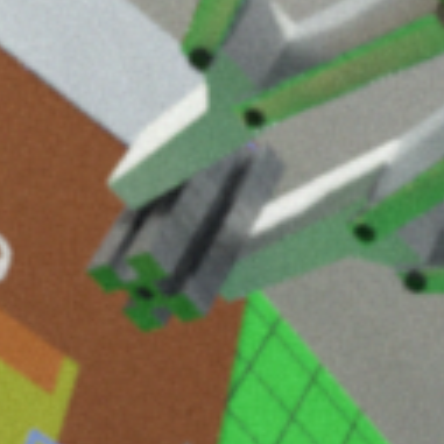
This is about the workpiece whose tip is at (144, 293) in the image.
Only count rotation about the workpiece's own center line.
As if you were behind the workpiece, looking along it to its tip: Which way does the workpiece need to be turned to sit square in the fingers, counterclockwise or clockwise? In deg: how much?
8.8 deg clockwise
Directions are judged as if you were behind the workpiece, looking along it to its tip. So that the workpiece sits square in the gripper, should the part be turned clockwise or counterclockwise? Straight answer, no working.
Clockwise
